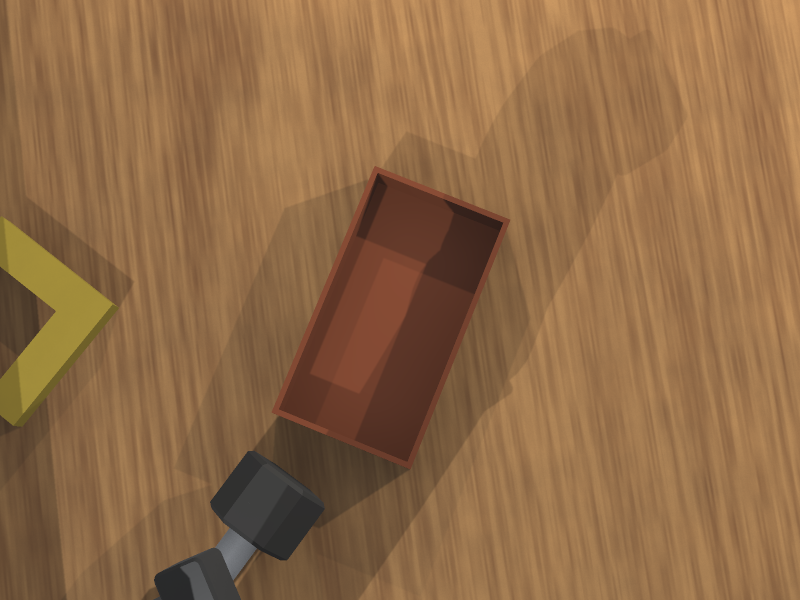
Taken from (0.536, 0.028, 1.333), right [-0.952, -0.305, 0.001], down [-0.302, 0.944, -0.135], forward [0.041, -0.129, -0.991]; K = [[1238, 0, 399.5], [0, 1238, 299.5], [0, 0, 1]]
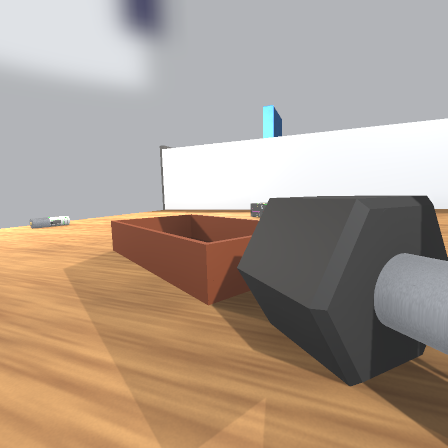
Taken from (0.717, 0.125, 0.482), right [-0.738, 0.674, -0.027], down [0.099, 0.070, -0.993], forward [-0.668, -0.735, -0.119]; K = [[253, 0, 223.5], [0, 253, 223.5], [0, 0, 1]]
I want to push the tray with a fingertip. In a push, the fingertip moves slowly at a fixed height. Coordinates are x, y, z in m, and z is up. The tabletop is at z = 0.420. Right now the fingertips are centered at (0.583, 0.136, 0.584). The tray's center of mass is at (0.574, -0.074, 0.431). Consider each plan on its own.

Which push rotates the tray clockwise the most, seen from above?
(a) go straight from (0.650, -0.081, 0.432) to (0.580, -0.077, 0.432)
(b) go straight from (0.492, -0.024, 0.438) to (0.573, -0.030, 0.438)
(b)
